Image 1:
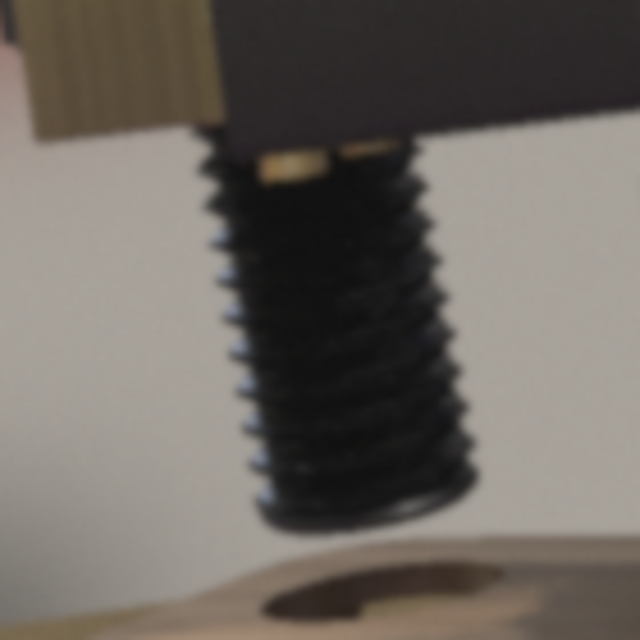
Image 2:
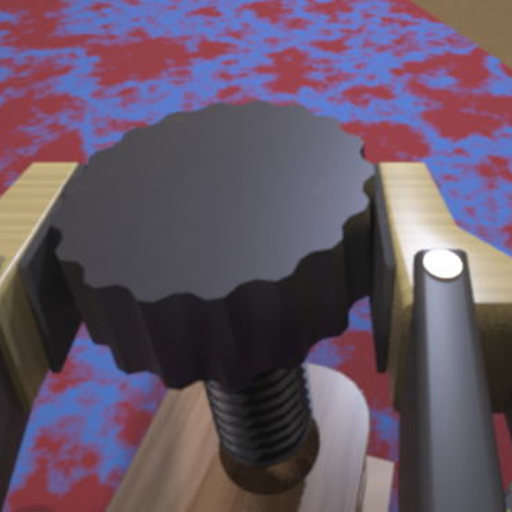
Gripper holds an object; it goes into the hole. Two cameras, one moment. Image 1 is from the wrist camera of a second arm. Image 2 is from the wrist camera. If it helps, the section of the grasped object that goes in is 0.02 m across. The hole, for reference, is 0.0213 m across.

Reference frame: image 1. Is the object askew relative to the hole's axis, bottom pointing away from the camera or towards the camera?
Away
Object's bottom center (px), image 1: [371, 502]
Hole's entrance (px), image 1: [381, 590]
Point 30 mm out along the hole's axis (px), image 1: [330, 240]
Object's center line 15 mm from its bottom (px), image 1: [340, 330]
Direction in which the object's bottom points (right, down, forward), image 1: [0.18, 0.98, 0.00]
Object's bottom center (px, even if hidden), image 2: [265, 420]
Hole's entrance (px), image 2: [269, 440]
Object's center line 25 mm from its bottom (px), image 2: [248, 336]
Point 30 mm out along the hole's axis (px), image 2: [264, 343]
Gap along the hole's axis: 8 mm
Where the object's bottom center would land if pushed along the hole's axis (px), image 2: [267, 442]
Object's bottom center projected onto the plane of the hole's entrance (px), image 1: [384, 591]
